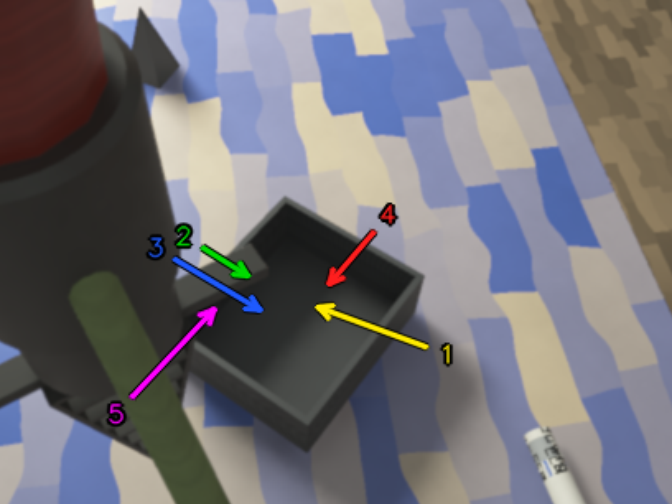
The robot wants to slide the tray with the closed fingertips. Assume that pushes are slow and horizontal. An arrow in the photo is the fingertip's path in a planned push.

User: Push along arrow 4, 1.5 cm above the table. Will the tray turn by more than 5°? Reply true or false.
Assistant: false
